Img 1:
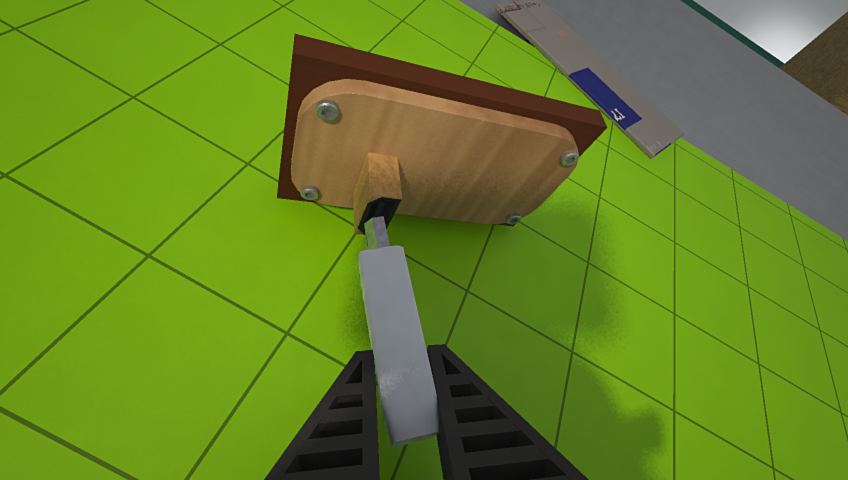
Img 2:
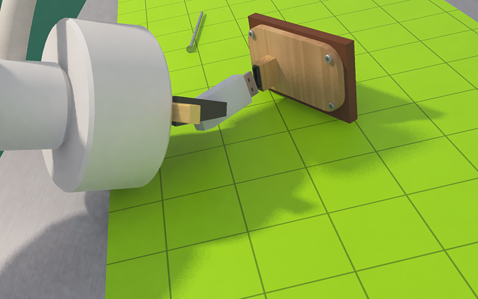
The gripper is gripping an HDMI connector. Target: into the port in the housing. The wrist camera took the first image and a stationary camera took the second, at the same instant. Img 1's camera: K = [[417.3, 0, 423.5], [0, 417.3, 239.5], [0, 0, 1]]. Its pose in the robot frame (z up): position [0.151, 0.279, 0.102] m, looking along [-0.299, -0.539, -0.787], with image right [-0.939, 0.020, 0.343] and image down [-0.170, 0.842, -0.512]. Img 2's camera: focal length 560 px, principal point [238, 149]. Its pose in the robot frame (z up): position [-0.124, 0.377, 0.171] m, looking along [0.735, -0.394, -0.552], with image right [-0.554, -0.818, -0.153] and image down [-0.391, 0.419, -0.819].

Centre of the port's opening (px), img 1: [377, 217]
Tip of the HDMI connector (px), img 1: [374, 232]
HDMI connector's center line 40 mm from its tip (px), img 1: [407, 402]
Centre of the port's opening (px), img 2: [257, 77]
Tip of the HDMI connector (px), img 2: [252, 81]
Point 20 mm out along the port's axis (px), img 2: [231, 91]
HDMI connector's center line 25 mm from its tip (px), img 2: [223, 100]
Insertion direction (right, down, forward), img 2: [0.76, -0.45, 0.46]
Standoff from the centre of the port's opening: 3.3 mm
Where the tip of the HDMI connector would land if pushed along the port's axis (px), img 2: [257, 79]
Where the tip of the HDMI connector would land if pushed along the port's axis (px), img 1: [373, 220]
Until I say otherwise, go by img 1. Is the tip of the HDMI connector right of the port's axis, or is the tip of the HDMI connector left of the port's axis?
Left
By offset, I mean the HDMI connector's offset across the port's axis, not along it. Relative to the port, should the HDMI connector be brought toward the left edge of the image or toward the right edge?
It should be brought toward the right edge.
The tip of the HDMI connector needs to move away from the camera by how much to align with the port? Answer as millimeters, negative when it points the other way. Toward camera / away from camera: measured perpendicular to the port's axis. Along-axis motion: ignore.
-1.3
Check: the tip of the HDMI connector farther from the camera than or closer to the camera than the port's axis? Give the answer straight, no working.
Farther
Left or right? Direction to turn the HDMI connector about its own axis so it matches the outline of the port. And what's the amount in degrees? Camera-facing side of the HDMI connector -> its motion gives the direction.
Right, 15°
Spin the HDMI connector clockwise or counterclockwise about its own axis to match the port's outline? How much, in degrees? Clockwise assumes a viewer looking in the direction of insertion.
Clockwise, 15°
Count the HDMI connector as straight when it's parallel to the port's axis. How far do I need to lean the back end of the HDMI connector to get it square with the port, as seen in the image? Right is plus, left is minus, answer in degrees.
-7°
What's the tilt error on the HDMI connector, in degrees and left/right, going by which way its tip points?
7° left
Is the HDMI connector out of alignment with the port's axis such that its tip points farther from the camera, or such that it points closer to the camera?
Closer
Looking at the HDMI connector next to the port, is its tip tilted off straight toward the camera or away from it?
Its tip is tilted off toward the camera.
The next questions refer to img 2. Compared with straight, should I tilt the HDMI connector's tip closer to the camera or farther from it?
Closer to the camera.
